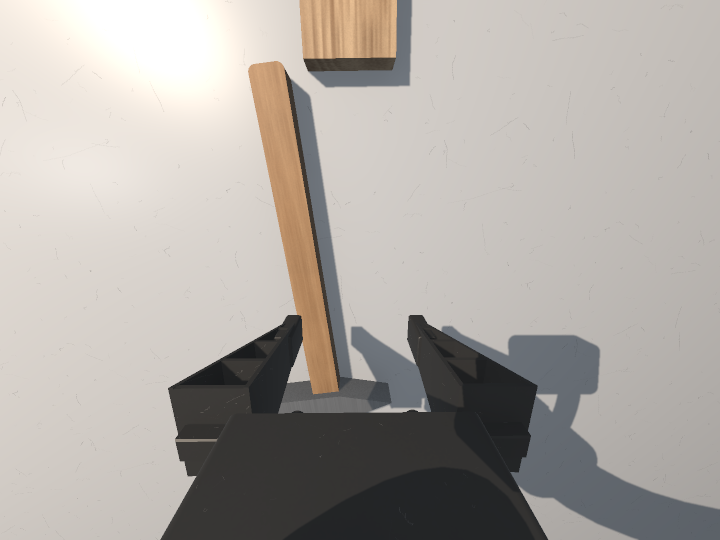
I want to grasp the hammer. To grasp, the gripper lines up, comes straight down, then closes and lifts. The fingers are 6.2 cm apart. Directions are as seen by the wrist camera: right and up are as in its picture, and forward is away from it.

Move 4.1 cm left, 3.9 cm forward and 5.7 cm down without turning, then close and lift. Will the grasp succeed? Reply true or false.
false

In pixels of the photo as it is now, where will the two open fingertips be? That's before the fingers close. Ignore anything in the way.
(258, 393) and (343, 392)
